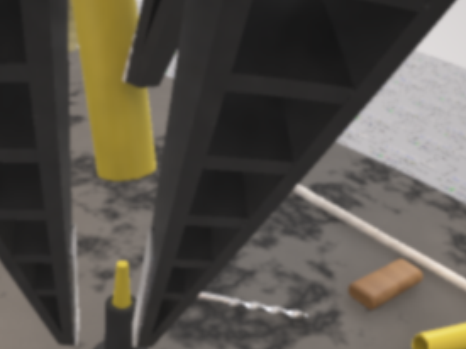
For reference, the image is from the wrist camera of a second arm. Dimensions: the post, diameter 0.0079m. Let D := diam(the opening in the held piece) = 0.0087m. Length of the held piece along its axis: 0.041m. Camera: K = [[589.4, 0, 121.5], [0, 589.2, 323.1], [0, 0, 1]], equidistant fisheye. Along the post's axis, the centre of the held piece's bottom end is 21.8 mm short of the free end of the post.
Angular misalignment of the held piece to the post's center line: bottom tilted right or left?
right
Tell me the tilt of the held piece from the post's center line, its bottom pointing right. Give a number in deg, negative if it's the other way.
8
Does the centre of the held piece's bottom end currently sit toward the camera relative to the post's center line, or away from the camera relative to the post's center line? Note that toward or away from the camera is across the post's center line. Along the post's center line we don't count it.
toward
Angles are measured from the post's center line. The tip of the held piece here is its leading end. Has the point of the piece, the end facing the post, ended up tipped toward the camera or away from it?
Toward the camera
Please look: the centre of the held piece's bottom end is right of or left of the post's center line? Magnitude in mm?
right, 0.6 mm
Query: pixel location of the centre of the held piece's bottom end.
[127, 171]
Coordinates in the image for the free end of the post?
[122, 263]
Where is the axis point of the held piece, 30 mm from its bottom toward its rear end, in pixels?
[105, 9]
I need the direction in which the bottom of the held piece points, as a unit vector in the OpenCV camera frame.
[0.12, 0.83, 0.54]
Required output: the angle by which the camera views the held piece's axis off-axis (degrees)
72 degrees
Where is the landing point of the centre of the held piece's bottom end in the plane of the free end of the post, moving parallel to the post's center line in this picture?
[125, 269]
